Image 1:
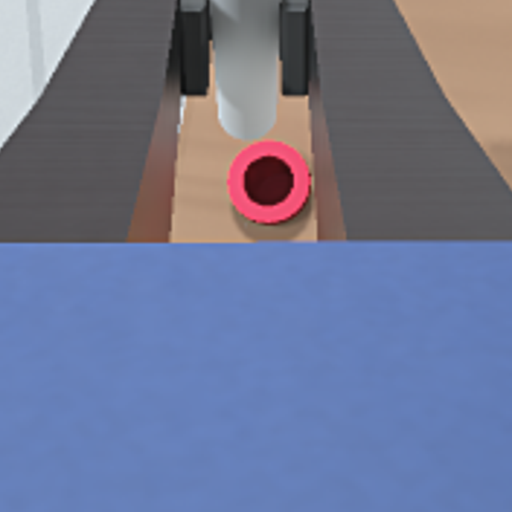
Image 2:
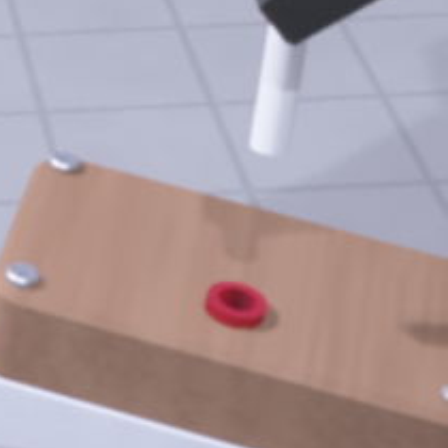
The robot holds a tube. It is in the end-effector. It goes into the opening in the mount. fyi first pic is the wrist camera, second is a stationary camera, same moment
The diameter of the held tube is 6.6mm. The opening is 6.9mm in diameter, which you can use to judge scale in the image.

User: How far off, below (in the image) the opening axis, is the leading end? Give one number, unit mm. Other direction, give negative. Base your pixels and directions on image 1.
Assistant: -2.0

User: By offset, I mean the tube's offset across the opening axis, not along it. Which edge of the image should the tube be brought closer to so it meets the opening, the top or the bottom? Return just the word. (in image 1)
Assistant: bottom

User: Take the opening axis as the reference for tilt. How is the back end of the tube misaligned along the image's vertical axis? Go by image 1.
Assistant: Tilted up

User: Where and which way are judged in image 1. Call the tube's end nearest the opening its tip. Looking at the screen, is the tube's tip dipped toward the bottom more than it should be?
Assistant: Yes

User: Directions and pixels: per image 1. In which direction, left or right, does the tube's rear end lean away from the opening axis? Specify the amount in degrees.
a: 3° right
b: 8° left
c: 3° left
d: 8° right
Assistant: d
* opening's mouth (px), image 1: (268, 180)
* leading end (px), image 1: (247, 112)
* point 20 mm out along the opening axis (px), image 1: (245, 149)
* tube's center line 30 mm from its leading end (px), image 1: (244, 9)
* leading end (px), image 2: (269, 147)
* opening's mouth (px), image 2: (237, 299)
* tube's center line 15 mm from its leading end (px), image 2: (283, 65)
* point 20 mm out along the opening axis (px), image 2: (266, 206)
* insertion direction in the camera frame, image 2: [-0.12, 0.81, 0.57]
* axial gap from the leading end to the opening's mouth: 30.6 mm
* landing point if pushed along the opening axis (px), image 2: (225, 291)
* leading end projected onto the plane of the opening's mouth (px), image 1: (282, 165)
